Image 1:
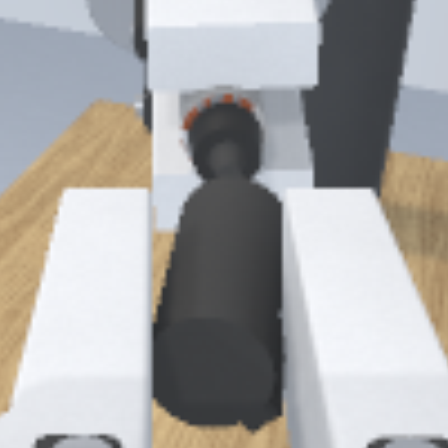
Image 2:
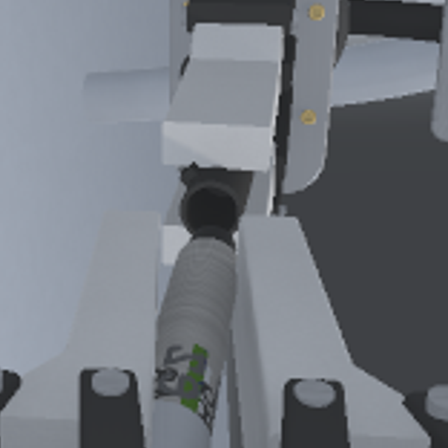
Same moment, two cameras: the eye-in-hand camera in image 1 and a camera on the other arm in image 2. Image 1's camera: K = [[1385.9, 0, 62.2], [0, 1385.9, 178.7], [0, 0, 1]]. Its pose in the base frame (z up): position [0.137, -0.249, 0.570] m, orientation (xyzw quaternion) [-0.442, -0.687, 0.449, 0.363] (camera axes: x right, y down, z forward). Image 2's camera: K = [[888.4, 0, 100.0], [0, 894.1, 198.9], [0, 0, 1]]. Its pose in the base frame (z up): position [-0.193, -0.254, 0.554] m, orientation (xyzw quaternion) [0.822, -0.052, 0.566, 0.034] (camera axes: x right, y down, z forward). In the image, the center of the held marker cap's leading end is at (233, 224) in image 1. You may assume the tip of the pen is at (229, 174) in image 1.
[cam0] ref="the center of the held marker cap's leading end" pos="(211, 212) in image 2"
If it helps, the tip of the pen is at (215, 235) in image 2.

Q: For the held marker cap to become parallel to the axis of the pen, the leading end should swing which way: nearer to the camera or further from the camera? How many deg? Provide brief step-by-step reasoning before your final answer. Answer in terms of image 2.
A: Leading end at (211, 212)
30 mm back along its center line: (225, 172)
If it were straight, that would be at (225, 157)
The difference has a component of 14.6 px further from the camera
At about 3.97 px/mm, that's 14.6 / 3.97 = 3.7 mm
Its rear end leans asin(3.7 / 30) = 7° that way, so its leading end points nearer to the camera
=> 7° further
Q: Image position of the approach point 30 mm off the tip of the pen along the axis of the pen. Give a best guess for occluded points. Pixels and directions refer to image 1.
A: (242, 294)
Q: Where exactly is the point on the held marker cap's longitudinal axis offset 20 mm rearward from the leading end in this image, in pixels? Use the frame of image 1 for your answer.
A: (219, 307)
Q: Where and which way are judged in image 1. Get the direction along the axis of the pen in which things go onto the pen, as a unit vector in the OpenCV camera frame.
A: [0.06, -0.43, 0.90]
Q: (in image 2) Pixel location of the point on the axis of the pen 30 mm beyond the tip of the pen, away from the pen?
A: (229, 174)
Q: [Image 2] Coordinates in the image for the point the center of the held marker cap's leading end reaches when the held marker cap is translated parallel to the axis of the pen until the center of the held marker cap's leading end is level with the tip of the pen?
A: (205, 233)
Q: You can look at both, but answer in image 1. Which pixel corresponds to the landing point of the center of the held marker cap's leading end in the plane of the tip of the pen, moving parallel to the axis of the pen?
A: (229, 188)
